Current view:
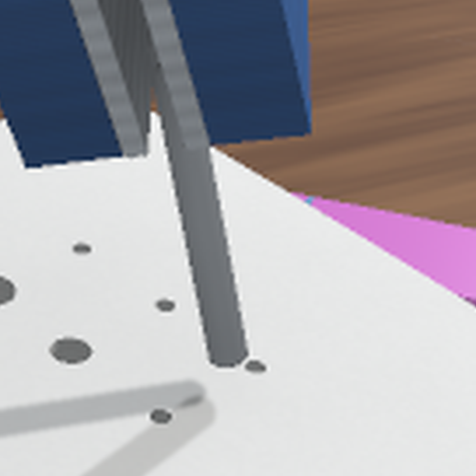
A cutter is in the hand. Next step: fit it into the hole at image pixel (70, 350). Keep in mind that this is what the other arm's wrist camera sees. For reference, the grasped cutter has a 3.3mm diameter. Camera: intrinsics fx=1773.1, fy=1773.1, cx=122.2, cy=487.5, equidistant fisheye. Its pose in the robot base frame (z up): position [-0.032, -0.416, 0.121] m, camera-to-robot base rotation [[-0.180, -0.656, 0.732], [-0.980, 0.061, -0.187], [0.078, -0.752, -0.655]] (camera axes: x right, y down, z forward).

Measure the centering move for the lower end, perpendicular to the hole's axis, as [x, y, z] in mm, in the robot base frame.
[5.5, 12.2, 0.0]
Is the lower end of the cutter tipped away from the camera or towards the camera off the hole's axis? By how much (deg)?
5° towards
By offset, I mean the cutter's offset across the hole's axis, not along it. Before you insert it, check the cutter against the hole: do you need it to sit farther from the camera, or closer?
Farther
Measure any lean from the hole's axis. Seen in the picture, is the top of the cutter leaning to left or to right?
left
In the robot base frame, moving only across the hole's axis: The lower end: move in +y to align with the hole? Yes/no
Yes
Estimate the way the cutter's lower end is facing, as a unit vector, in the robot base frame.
[-0.14, -0.25, -0.96]
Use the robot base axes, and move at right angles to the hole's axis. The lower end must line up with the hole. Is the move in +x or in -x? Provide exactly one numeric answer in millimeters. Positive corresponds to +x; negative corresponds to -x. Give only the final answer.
5.5
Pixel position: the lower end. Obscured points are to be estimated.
(229, 359)
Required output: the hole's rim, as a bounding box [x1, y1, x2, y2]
[49, 337, 91, 363]
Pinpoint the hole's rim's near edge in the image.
(68, 363)
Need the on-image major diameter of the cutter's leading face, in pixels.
40
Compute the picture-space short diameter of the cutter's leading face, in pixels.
21
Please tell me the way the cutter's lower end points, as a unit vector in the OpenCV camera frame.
[0.19, 0.80, 0.57]
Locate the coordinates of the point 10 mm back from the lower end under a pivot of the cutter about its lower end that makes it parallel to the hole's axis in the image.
(243, 259)
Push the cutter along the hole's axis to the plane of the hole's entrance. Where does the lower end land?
(225, 383)
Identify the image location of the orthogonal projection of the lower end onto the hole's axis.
(72, 326)
